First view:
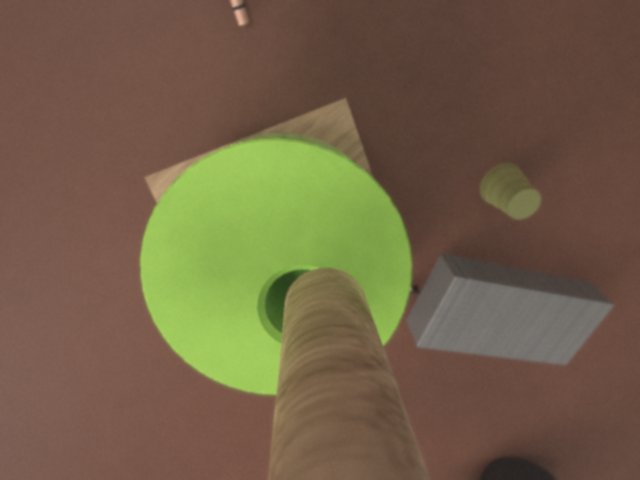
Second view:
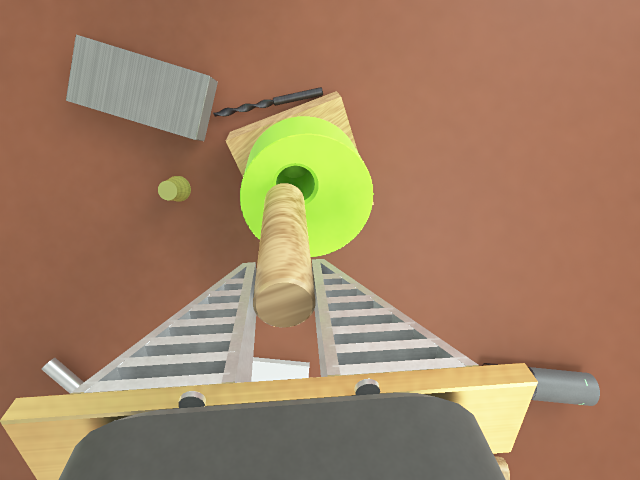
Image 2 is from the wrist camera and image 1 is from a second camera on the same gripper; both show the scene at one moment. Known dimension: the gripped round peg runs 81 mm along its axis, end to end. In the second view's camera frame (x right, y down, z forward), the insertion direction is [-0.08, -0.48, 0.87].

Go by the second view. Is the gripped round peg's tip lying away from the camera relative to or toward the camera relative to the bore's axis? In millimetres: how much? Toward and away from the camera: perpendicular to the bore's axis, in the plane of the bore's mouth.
away, 4.6 mm
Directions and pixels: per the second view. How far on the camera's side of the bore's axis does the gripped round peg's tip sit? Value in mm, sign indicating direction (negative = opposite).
-4.6
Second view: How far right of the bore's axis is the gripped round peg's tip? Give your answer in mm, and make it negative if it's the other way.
-5.7
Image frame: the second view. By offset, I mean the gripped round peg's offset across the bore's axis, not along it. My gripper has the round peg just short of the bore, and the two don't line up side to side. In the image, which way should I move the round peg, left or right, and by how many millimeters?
Right, 5.7 mm
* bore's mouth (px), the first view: x=302, y=307
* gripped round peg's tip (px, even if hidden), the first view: x=325, y=304
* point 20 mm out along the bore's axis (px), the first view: x=302, y=345
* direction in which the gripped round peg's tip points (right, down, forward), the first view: [-0.04, -0.26, 0.96]
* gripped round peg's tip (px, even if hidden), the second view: x=284, y=201
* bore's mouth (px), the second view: x=295, y=185
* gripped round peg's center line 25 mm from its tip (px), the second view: x=284, y=223
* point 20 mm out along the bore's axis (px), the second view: x=296, y=201
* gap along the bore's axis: 8.8 mm
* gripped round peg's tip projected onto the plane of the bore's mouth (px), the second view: x=284, y=194
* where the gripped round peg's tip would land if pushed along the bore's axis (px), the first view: x=324, y=290
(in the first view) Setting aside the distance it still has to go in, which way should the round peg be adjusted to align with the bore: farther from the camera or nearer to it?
Farther
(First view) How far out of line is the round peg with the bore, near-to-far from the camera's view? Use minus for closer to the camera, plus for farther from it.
-4.4 mm
